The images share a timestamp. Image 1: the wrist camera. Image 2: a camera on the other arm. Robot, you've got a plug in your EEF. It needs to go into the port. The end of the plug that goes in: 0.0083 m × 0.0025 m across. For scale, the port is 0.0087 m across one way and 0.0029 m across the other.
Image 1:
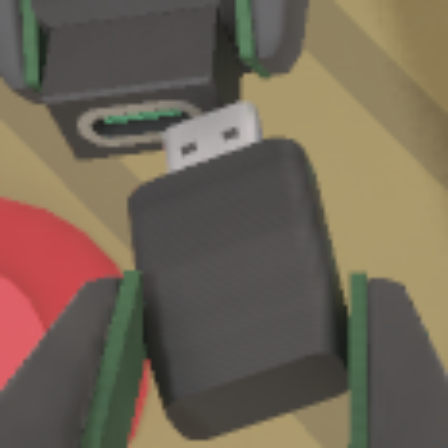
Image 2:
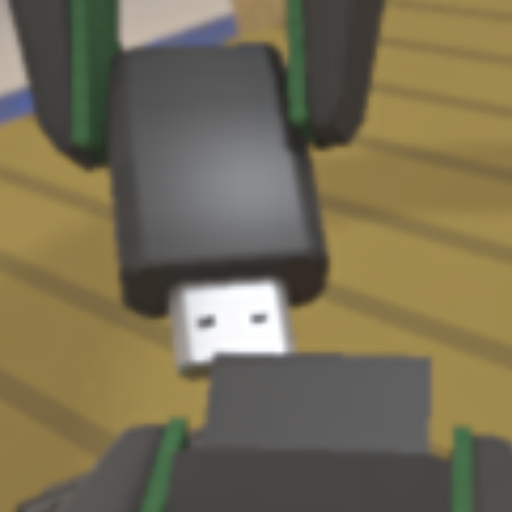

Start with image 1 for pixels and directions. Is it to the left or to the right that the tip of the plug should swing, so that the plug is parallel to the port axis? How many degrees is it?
Right, 10 degrees
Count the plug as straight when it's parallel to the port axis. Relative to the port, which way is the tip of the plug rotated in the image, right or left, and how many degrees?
Left, 10 degrees
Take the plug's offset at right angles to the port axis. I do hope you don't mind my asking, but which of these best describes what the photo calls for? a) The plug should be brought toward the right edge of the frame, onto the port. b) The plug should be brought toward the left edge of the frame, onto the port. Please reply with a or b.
b
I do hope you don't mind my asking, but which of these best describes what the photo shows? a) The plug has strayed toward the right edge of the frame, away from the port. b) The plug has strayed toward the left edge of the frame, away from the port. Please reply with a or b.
a
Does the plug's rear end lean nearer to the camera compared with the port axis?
Yes
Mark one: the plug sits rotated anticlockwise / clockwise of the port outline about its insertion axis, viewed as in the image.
anticlockwise
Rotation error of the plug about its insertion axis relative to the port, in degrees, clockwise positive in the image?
-6
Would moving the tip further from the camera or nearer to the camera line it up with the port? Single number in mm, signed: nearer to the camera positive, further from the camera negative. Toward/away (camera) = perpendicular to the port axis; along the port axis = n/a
-2.3
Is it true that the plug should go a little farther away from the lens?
Yes
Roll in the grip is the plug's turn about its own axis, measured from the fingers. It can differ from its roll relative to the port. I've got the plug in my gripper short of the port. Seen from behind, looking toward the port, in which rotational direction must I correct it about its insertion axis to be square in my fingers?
Clockwise
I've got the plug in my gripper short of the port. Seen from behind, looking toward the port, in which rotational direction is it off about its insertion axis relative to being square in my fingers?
Counter-clockwise
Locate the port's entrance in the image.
(141, 123)
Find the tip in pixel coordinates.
(209, 121)
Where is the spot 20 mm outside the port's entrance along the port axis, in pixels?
(119, 328)
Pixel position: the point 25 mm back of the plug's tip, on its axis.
(253, 368)
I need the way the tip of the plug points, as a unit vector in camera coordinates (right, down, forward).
[-0.19, -0.76, 0.62]
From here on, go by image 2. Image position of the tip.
(238, 369)
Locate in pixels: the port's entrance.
(325, 385)
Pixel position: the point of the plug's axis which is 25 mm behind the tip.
(200, 97)
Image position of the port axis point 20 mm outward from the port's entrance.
(342, 168)
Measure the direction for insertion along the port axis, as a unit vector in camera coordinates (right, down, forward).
[-0.01, 0.84, -0.54]
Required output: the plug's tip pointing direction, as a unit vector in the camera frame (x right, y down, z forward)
[0.19, 0.85, -0.48]
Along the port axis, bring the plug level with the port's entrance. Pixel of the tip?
(237, 380)
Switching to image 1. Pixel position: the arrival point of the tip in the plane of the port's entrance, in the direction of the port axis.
(210, 112)
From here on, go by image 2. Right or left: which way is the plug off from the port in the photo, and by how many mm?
Left, 6.1 mm
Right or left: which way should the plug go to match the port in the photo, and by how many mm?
Right, 6.1 mm
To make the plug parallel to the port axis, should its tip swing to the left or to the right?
Left
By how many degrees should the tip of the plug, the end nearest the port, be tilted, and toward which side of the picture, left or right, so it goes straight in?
12° to the left
